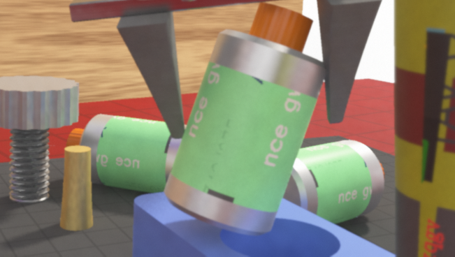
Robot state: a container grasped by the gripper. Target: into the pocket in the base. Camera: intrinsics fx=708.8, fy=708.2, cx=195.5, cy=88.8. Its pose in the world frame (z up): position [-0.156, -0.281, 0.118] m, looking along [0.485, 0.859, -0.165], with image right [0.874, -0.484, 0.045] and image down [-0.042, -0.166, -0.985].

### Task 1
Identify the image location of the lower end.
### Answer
(215, 215)
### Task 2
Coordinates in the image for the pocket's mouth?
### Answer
(279, 238)
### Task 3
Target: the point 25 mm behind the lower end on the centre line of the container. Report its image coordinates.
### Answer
(240, 144)
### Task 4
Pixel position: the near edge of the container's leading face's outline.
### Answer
(214, 225)
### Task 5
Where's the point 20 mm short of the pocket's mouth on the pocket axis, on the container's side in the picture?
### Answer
(283, 180)
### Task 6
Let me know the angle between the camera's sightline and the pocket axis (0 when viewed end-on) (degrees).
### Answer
69
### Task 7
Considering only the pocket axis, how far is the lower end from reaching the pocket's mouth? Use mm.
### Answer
6.6 mm
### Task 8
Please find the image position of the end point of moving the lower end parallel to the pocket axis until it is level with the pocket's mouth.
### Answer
(214, 233)
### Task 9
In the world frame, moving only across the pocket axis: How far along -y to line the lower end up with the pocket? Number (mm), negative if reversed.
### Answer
11.9
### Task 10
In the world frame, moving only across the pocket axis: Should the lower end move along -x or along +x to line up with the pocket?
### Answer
+x
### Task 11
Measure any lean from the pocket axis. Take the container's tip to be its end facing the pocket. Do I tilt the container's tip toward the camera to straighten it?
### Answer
No.
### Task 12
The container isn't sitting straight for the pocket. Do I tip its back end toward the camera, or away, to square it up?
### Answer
Toward
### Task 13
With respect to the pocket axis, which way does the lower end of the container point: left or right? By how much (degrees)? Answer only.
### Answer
16 degrees left
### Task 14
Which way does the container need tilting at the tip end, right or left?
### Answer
Right
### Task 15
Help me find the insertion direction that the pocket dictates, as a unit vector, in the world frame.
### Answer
[0.00, 0.00, -1.00]
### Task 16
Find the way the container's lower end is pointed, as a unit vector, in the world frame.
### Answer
[-0.31, 0.03, -0.95]
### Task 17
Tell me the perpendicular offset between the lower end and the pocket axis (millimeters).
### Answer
21.8
